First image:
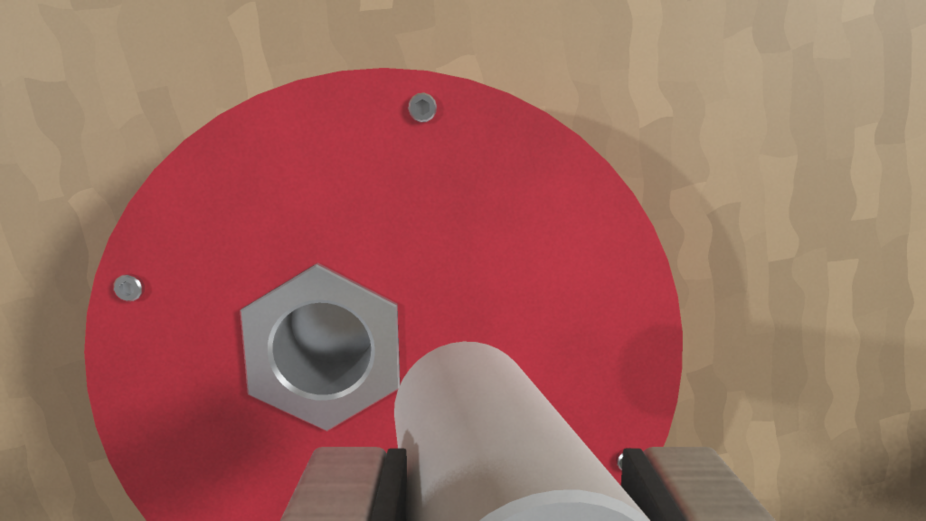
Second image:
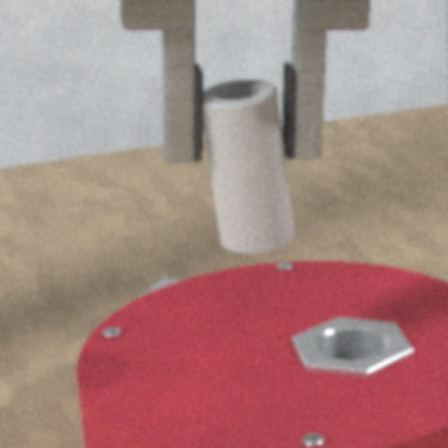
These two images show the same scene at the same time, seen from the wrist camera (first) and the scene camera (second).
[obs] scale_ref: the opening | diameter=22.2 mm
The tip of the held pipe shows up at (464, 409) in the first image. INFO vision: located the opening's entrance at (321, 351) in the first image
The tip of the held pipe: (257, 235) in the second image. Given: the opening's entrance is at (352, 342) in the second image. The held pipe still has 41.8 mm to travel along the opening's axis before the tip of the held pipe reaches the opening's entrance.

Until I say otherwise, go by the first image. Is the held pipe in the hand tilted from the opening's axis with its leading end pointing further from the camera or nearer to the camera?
further
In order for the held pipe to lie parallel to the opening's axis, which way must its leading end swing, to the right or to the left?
right
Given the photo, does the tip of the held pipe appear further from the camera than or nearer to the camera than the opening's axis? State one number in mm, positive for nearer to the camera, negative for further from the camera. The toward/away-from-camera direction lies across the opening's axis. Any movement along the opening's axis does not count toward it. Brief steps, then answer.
The first image: leading end at (464, 409), opening at (321, 351)
The second image: leading end at (257, 235), opening at (352, 342)
Let g be the gap along the axis, d the offset away from the first image's camera, and s the offset to the right in the first image
s ≈ 27.7 mm
In the first image it looks -0.1 mm out along the axis: 0.37 g + 0.89 d - 0.25 s = -0.1
In the second image it looks 32.4 mm out along the axis: 0.89 g + 0.45 d - 0.02 s = 32.4
Solving: g = 42.0 mm, d = -9.8 mm
So: +9.8
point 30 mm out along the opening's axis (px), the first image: (294, 410)
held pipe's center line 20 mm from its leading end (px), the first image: (490, 469)
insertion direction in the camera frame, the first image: [-0.07, -0.20, 0.98]
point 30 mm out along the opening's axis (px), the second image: (349, 255)
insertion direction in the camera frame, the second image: [0.02, 0.94, 0.34]
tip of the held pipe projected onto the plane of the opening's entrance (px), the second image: (264, 361)
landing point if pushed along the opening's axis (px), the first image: (448, 327)
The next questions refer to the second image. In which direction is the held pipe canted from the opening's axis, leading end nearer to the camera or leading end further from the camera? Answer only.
further
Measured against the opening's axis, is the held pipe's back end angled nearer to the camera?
yes
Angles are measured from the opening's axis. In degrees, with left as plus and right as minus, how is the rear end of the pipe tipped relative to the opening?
+4°
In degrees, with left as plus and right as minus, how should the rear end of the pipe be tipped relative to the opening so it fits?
-4°
